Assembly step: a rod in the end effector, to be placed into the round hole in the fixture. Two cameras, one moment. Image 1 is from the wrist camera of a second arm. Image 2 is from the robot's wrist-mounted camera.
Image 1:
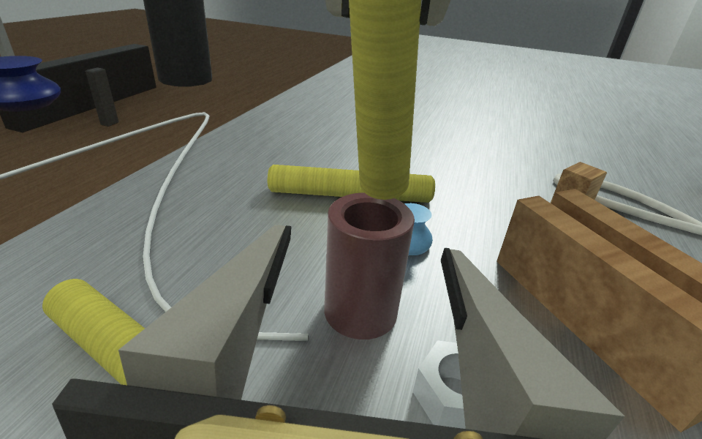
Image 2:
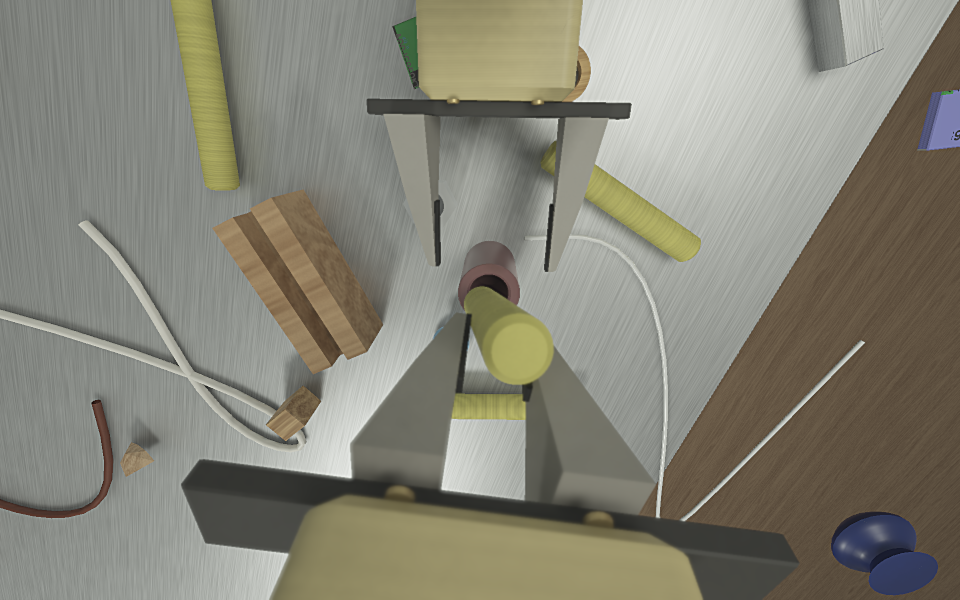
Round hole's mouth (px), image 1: [371, 213]
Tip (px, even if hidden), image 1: [384, 186]
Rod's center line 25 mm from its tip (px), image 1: [384, 127]
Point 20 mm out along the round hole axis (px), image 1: [376, 163]
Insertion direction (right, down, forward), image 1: [-0.06, 0.83, 0.55]
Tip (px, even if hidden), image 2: [481, 303]
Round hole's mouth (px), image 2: [488, 293]
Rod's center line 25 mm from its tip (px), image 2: [486, 310]
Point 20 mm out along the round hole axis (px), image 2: [488, 309]
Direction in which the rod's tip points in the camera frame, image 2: [-0.08, -0.10, 0.99]
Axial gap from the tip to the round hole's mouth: 11.2 mm
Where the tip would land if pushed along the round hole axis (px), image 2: [481, 295]
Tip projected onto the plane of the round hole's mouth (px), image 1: [380, 212]
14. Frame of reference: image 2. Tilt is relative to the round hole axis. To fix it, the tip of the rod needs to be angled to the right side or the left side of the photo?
It needs to be angled to the right side.
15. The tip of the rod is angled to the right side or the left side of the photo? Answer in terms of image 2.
It is angled to the left side.
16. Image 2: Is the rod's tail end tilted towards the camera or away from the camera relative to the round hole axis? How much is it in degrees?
Towards, 16°
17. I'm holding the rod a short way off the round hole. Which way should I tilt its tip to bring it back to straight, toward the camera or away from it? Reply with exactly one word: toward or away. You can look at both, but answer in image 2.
toward
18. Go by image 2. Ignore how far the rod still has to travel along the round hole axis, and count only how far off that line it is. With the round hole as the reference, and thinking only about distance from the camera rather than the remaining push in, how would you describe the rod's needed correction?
Closer to the camera
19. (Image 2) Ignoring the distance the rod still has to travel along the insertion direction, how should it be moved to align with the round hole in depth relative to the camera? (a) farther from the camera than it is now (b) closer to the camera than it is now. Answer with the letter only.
b
